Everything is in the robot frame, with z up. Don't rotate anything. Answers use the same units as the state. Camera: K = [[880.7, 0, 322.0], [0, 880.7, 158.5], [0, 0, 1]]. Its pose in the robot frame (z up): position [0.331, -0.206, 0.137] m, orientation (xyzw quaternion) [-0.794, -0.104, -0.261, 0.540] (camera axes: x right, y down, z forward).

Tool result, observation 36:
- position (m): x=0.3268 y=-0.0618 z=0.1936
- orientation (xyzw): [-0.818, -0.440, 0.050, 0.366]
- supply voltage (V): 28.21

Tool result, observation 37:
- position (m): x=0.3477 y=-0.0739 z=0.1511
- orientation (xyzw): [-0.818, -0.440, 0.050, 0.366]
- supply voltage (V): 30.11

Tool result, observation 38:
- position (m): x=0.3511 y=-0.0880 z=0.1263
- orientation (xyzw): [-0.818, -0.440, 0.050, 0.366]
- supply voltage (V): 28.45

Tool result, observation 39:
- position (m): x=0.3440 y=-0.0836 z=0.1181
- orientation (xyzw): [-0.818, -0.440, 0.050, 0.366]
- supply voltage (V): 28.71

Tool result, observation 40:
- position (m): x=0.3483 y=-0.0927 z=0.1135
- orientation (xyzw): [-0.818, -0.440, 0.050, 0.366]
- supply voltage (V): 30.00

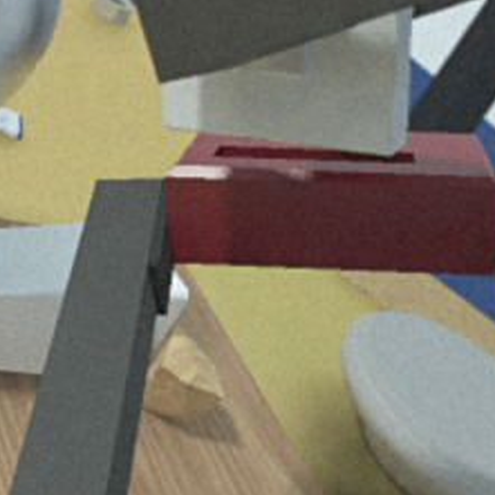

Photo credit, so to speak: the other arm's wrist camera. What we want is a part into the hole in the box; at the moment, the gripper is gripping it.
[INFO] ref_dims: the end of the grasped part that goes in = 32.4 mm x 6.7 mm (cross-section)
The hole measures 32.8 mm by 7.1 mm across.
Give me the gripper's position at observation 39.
x=0.3440 y=-0.0836 z=0.1181
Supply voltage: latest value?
30.00 V
